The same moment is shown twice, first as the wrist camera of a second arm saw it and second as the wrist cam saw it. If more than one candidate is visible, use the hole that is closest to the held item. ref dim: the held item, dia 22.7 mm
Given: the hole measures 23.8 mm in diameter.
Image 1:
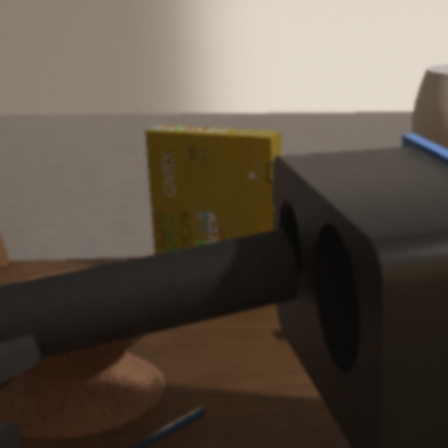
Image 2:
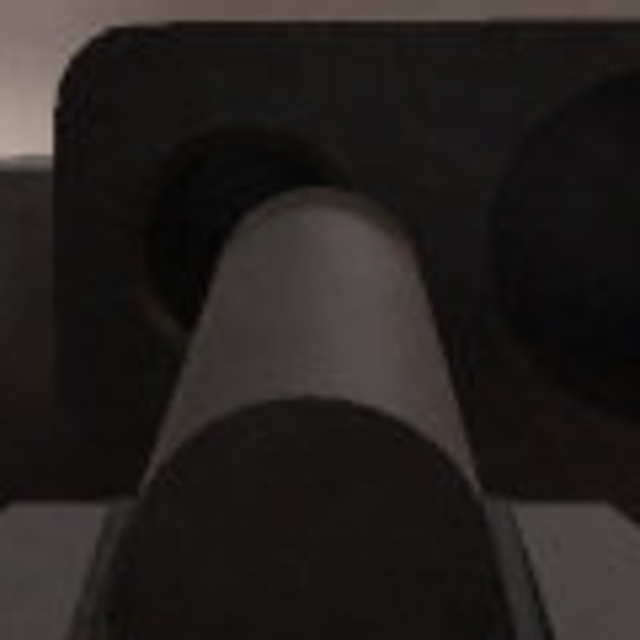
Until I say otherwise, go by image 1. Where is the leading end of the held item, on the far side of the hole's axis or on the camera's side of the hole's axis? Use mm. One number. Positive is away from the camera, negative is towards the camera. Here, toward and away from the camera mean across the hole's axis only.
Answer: -6.4
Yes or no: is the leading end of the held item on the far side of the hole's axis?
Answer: No
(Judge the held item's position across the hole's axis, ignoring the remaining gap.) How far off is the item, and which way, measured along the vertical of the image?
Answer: 6.9 mm toward the bottom
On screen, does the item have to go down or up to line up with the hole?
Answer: Up
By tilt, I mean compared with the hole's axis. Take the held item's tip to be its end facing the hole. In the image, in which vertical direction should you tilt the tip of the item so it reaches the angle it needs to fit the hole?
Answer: Down
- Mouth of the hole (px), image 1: [289, 242]
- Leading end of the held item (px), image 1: [287, 264]
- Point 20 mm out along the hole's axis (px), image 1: [227, 249]
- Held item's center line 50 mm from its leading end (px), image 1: [123, 300]
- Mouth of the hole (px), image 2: [245, 248]
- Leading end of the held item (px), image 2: [318, 288]
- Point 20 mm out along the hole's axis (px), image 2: [229, 267]
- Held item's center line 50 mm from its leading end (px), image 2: [314, 414]
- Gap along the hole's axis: 3.0 mm
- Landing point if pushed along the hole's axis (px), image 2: [319, 285]
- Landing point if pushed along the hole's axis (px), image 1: [296, 263]
